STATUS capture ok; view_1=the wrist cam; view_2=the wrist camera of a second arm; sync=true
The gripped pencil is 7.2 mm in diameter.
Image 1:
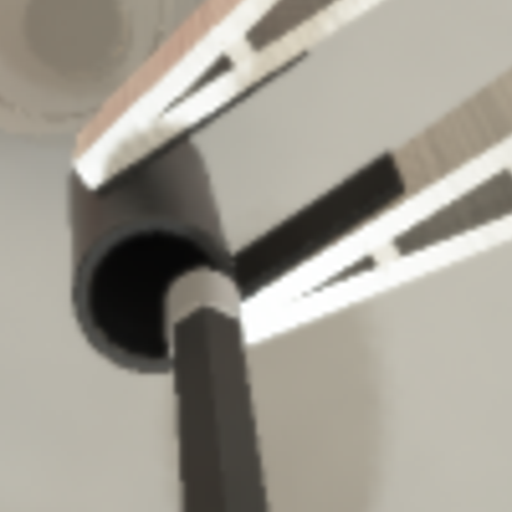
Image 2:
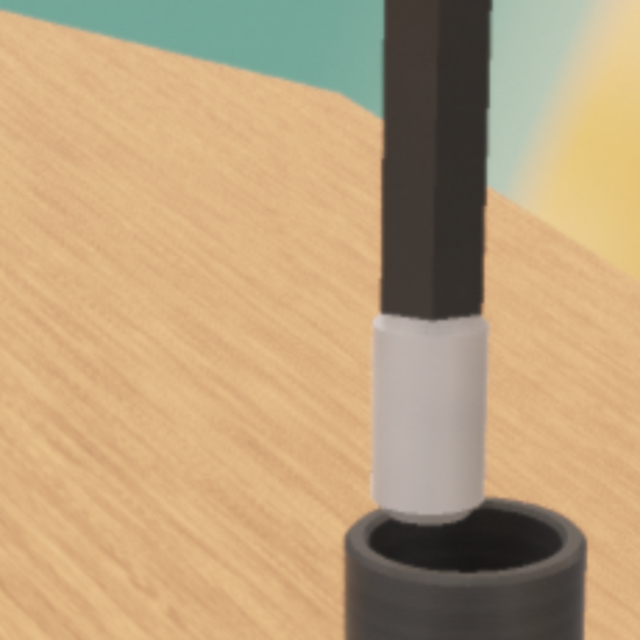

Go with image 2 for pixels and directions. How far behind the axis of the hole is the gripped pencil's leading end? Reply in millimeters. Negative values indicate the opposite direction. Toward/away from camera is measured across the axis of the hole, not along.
-3.8

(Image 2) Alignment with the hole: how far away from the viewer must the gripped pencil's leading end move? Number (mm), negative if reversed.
3.8

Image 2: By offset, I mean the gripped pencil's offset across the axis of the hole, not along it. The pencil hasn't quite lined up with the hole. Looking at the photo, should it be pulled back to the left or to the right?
It should be pulled back to the right.

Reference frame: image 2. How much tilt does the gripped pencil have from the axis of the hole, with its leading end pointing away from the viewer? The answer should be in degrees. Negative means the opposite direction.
-1

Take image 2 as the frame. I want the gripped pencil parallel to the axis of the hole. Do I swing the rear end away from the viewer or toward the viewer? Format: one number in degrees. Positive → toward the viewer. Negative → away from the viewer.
1
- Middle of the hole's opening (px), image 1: [155, 295]
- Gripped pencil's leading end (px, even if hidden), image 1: [203, 303]
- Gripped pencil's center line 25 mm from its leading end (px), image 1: [211, 379]
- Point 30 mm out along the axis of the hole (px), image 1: [168, 386]
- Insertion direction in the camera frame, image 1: [0.00, -0.25, 0.97]
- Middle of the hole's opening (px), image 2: [465, 534]
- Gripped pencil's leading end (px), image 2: [427, 511]
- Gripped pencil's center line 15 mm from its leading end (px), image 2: [431, 279]
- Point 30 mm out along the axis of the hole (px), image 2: [470, 72]
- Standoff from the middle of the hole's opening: 3.0 mm
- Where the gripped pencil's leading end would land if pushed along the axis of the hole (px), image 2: [426, 555]
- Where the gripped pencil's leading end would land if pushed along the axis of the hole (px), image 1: [201, 294]

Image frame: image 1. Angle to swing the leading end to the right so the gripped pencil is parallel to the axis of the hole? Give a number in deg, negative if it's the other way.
-2

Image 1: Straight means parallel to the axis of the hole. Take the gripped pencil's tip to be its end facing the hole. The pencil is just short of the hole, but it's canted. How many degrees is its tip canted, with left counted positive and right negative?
-2°

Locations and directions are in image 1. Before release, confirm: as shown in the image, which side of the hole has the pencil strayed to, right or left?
Right
